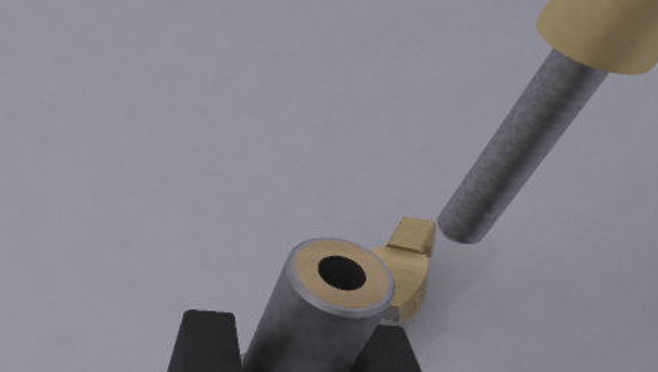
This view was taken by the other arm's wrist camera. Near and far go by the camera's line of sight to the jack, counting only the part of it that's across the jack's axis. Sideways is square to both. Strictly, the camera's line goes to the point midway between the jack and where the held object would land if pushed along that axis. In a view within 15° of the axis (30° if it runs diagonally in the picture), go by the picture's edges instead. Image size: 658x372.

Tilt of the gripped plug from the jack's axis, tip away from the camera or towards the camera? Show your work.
Tip at (456, 232)
10 mm back along its center line: (525, 137)
If it were straight, that would be at (518, 137)
The difference has a component of 3.1 px away from the camera
At about 7.22 px/mm, that's 3.1 / 7.22 = 0.4 mm
Its rear end leans asin(0.4 / 10) = 2° that way, so its tip points towards the camera
Final answer: towards

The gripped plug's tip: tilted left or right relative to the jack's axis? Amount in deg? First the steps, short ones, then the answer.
Tip at (456, 232)
10 mm back along its center line: (525, 137)
If it were straight, that would be at (518, 137)
The difference has a component of 6.3 px right
At about 14.26 px/mm, that's 6.3 / 14.26 = 0.4 mm
Its rear end leans asin(0.4 / 10) = 2° that way, so its tip points left
Final answer: left, 2 deg

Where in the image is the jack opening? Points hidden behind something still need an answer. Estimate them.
(341, 273)

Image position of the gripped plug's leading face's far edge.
(460, 224)

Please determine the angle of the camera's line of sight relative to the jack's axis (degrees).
49 deg

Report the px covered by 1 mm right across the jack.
10.7

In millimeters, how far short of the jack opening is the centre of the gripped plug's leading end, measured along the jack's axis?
9.0 mm

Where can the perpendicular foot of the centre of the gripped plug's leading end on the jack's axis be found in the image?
(377, 203)

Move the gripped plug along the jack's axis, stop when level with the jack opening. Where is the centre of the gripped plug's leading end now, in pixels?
(412, 301)

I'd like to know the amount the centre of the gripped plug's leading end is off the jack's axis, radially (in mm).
6.9 mm

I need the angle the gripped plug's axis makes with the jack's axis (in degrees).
4 deg
